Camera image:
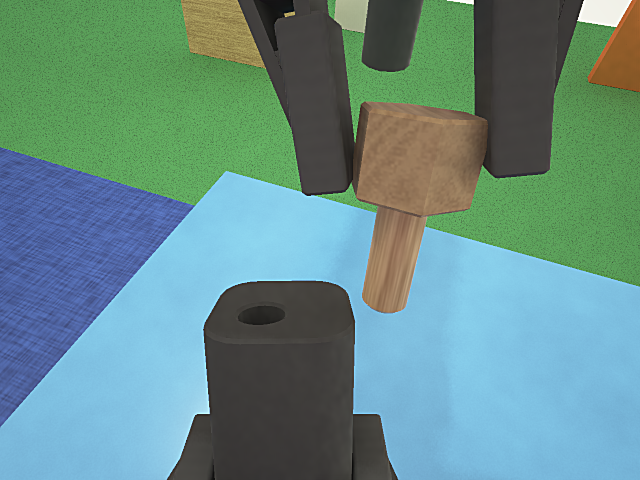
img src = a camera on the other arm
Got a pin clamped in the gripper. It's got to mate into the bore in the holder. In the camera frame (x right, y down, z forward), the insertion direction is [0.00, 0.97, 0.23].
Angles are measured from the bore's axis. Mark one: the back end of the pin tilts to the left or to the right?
right
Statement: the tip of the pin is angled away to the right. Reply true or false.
false
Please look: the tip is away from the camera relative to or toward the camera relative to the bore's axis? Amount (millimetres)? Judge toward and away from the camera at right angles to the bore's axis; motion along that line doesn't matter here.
away, 2.2 mm
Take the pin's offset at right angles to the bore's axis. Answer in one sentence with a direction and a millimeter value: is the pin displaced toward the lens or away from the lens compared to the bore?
It is displaced 2.2 mm away from the lens.
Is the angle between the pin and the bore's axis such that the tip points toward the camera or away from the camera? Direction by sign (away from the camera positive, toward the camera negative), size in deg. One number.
11
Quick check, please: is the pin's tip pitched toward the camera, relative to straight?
No
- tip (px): [383, 303]
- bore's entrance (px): [261, 312]
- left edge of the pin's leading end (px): [366, 301]
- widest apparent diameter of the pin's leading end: 35 px
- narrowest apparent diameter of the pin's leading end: 18 px
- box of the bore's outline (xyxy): [237, 302, 285, 323]
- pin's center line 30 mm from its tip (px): [420, 121]
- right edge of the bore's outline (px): [285, 312]
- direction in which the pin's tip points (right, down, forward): [-0.10, 0.91, 0.41]
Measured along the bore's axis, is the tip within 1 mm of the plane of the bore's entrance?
yes
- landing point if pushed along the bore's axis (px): [382, 307]
